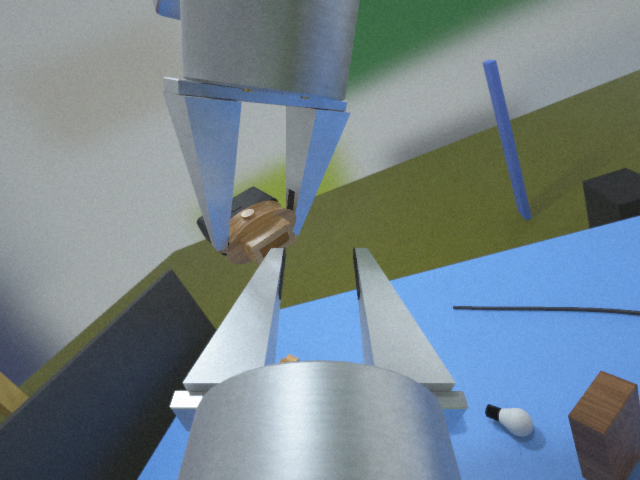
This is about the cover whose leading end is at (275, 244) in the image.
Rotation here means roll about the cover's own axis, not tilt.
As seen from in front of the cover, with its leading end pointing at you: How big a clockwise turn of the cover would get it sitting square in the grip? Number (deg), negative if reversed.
26
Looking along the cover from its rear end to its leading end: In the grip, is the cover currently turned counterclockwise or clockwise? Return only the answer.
clockwise
